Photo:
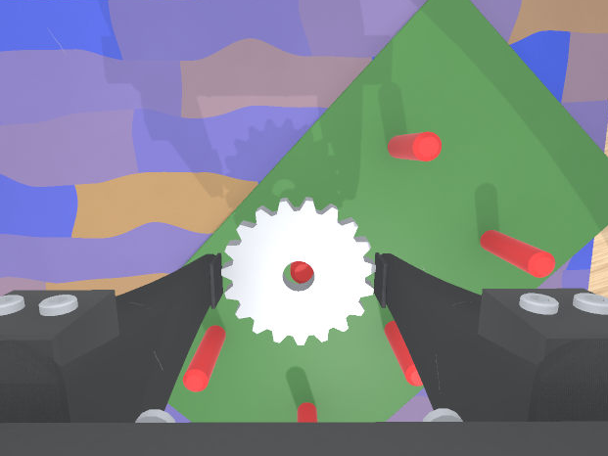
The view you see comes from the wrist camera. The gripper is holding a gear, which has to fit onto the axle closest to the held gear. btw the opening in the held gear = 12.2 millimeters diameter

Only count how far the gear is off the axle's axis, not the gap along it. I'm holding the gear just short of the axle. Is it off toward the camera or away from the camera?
It's off toward the camera.
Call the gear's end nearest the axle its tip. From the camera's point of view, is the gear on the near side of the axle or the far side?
The near side.
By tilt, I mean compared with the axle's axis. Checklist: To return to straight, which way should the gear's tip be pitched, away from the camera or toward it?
The tip should be pitched 3° away from the camera.
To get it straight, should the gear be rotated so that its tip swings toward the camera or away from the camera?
Away from the camera
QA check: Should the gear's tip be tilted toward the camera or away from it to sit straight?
The tip should be tilted 3° away from the camera.
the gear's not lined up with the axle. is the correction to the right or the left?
to the right
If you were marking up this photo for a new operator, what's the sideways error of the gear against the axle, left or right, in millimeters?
Left, 2.0 mm
